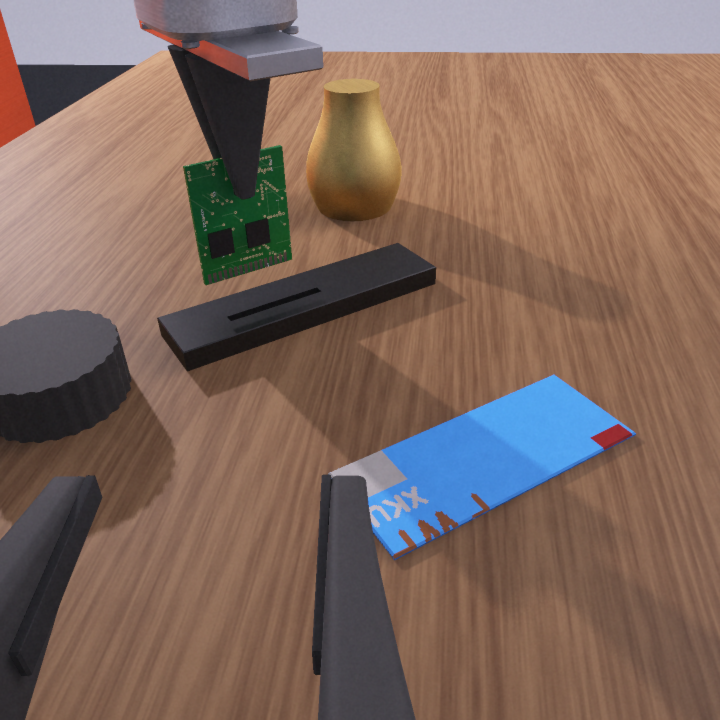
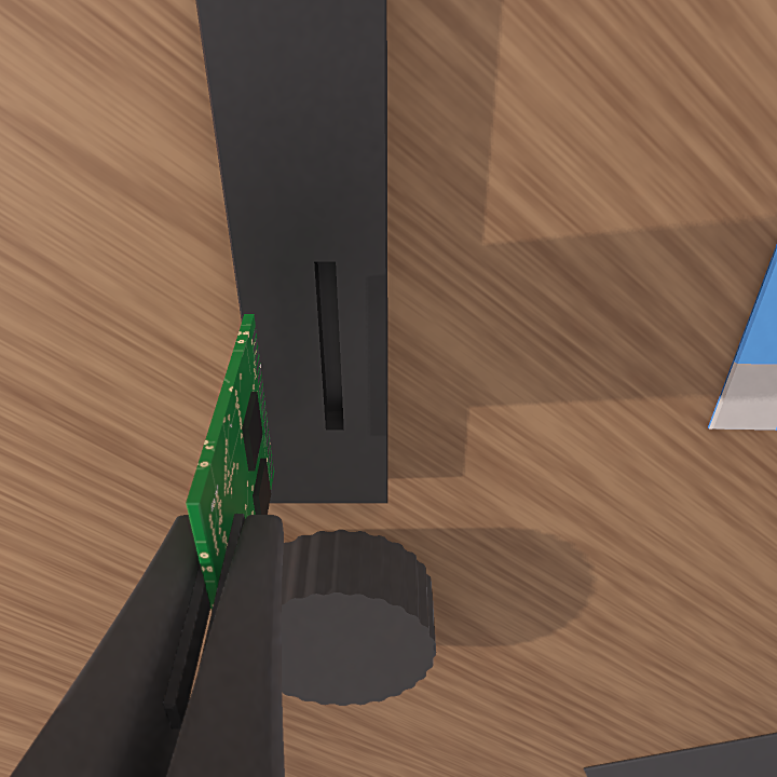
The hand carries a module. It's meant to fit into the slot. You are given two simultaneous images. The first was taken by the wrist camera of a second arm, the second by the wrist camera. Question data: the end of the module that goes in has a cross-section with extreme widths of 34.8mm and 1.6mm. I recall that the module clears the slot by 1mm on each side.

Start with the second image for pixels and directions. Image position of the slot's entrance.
(330, 352)

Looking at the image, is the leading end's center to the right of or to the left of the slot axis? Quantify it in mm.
left, 10.9 mm

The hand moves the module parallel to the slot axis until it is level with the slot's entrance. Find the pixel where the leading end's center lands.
(267, 369)

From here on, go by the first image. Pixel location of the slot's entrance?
(275, 303)

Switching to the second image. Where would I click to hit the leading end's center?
(260, 398)

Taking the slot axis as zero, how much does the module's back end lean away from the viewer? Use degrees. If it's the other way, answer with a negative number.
0

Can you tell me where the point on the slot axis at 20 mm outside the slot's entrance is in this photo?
(322, 420)

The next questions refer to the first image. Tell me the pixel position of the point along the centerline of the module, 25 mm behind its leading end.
(240, 207)

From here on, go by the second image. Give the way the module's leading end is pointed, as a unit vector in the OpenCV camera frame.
[0.00, -0.60, 0.80]

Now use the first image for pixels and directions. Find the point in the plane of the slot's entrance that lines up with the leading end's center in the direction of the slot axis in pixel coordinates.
(252, 292)

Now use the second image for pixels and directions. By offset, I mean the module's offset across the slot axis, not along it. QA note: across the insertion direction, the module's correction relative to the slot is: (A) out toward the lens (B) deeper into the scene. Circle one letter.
A

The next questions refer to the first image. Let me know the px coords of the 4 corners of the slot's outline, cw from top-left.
(226, 316), (316, 287), (321, 291), (230, 321)

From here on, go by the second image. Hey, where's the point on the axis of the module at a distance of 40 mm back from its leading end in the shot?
(218, 579)

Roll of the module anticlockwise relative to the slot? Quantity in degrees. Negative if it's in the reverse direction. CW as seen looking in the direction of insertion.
0

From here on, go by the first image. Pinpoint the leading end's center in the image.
(249, 271)

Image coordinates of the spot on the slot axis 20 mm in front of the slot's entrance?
(270, 254)

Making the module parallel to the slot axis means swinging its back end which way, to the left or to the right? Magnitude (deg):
0°

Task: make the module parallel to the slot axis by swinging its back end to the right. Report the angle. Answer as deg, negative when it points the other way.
0
